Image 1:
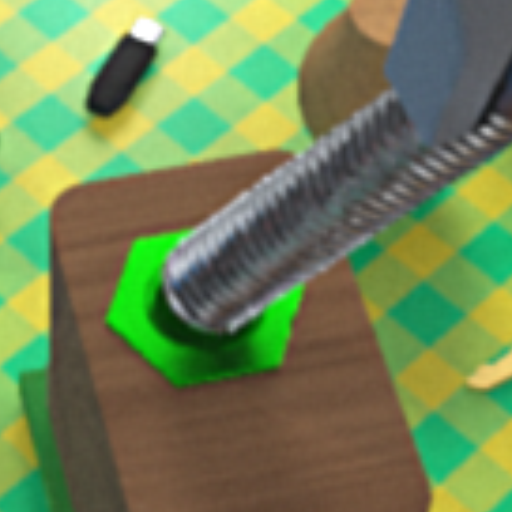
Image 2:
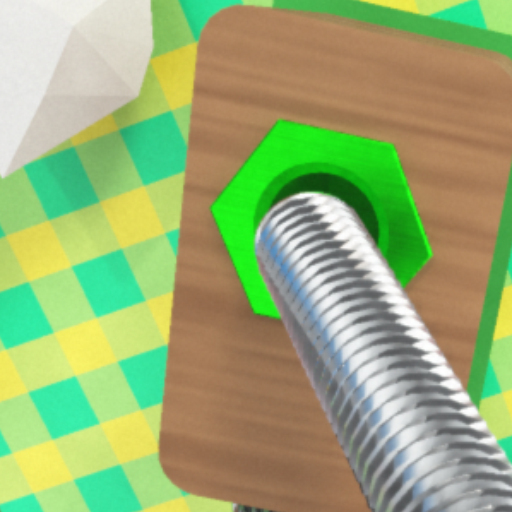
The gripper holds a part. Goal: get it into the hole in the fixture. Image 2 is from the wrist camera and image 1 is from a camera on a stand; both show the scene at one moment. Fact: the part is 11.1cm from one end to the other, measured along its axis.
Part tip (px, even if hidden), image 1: [203, 287]
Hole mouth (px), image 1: [204, 301]
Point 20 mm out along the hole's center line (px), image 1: [211, 242]
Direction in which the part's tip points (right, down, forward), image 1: [-0.47, 0.36, 0.80]
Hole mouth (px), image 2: [321, 231]
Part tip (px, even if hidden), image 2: [308, 241]
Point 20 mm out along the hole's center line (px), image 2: [300, 251]
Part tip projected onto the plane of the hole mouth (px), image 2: [314, 235]
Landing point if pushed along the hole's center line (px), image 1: [200, 305]
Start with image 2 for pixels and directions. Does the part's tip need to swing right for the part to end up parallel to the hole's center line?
Yes
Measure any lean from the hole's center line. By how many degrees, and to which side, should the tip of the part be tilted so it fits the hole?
23° to the right
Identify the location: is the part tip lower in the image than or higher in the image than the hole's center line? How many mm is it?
1 mm lower
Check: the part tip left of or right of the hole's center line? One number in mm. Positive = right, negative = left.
-1
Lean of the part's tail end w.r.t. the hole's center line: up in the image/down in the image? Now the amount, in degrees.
19° down
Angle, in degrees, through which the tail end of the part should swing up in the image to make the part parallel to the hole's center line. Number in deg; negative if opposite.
19
